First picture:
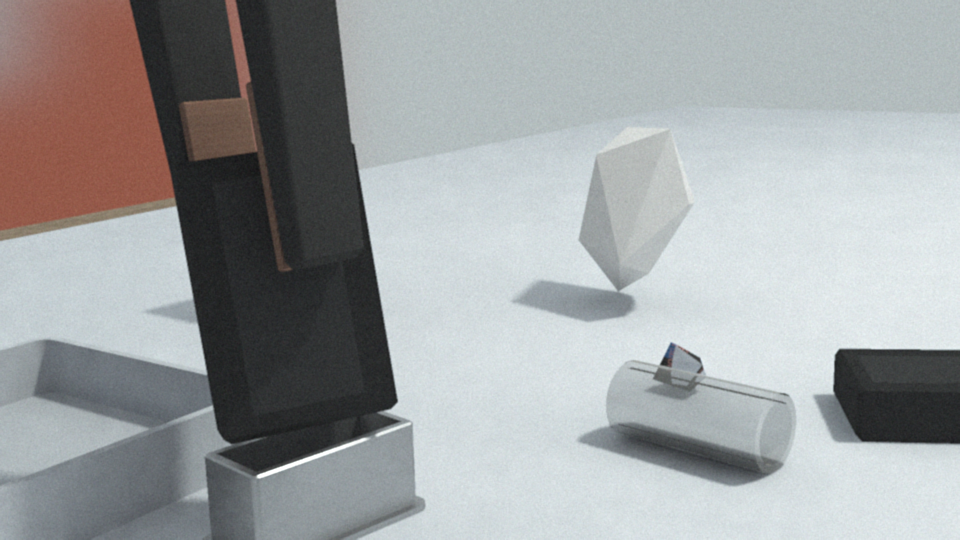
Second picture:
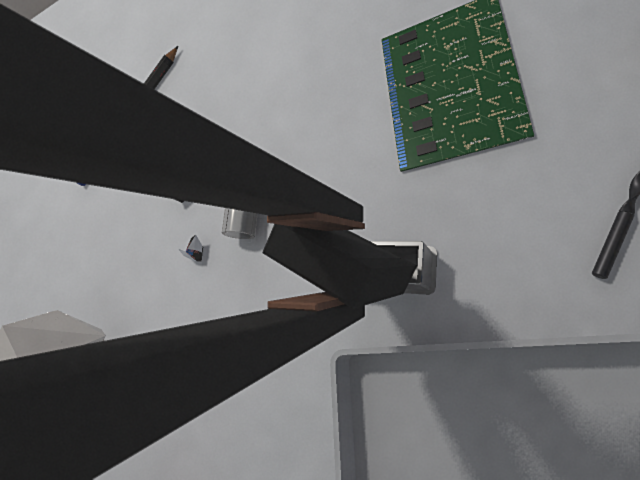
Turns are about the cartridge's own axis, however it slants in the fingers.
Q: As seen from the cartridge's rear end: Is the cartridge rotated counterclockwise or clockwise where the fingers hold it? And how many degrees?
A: Clockwise, 28°

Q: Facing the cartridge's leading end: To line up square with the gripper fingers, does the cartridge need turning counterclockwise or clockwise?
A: Clockwise
